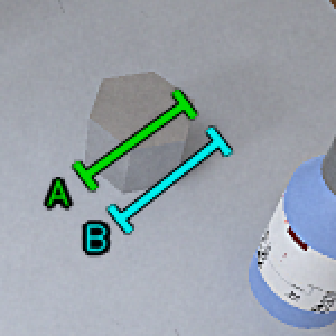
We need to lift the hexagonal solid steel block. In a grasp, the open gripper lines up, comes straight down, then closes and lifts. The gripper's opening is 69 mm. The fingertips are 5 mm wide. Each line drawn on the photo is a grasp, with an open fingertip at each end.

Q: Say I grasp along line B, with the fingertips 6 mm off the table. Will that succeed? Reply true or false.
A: false
